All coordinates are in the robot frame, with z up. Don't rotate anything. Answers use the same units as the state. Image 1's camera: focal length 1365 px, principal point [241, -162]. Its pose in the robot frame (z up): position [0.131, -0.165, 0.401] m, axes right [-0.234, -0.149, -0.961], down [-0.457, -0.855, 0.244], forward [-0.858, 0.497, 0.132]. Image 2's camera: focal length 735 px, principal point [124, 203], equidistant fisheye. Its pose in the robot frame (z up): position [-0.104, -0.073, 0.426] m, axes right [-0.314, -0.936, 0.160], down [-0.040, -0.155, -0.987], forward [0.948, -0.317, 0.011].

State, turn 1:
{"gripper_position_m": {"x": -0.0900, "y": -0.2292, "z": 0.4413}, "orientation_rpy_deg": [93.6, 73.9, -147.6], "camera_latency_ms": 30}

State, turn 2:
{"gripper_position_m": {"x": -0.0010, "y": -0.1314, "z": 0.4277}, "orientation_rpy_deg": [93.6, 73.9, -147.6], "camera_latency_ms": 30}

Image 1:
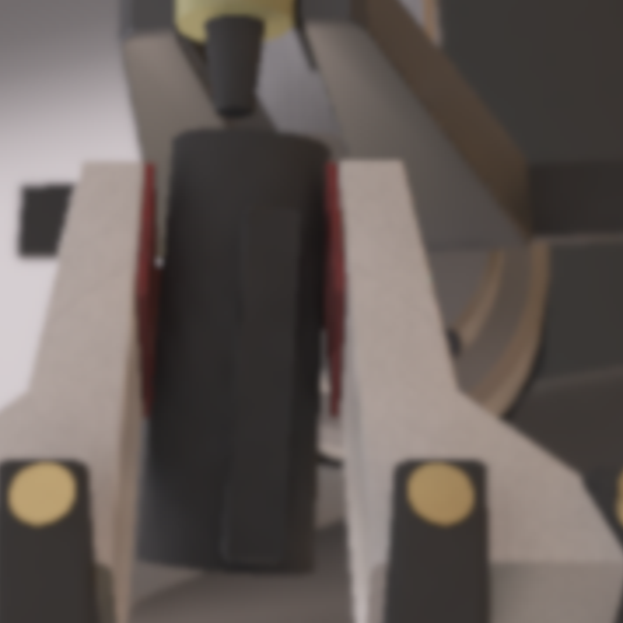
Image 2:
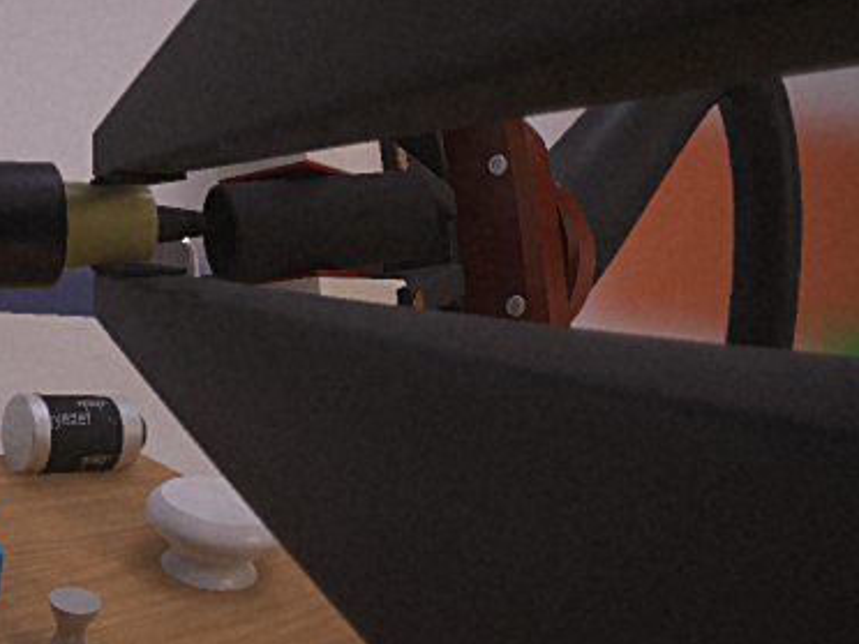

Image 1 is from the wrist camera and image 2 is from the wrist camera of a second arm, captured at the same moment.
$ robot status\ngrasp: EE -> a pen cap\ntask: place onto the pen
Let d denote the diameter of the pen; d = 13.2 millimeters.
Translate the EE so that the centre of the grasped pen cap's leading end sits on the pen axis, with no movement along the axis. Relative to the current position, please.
{"x": 0.0002, "y": 0.0003, "z": 0.0017}
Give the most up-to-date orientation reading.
[93.6, 73.9, -147.6]
